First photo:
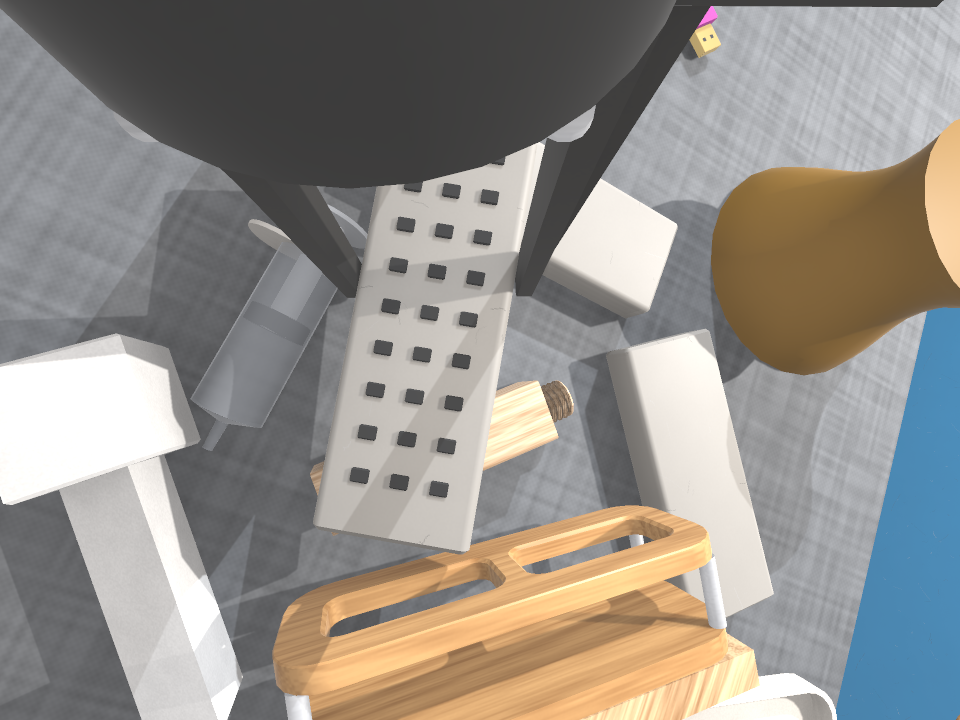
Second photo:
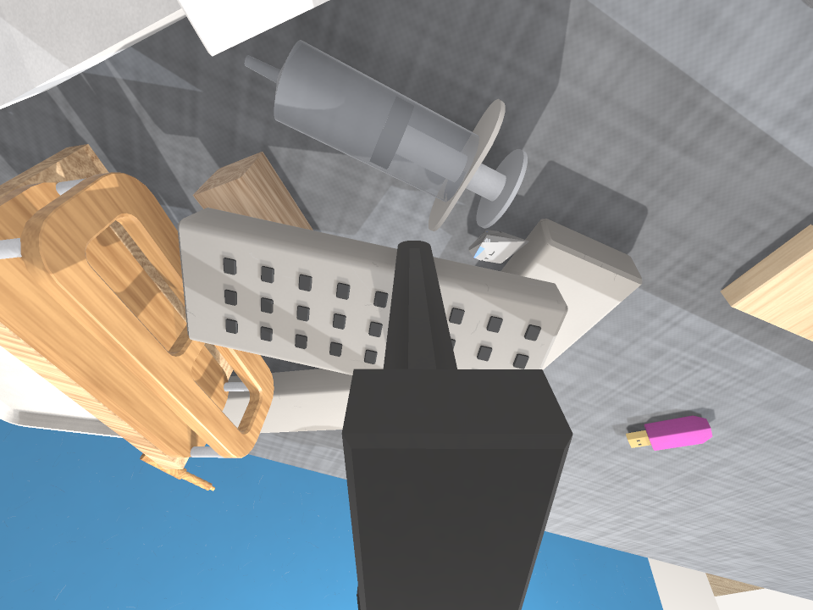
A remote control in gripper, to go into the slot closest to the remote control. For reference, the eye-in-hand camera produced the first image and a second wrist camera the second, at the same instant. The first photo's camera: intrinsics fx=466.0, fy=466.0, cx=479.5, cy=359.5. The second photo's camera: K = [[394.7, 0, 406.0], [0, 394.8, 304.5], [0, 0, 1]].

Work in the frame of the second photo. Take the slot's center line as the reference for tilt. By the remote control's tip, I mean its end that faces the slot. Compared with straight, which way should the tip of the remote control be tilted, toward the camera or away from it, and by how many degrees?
Away from the camera, 9°
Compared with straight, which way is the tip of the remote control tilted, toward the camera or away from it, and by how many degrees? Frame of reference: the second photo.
Toward the camera, 9°
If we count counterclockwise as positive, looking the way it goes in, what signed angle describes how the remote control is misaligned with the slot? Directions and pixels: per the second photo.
-16°
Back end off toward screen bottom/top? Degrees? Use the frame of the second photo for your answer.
Toward screen bottom, 17°
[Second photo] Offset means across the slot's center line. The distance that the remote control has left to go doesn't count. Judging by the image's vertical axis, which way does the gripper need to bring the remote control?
Down
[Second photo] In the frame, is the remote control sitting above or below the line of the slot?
Above
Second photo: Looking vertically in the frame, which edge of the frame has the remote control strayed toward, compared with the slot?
The top edge
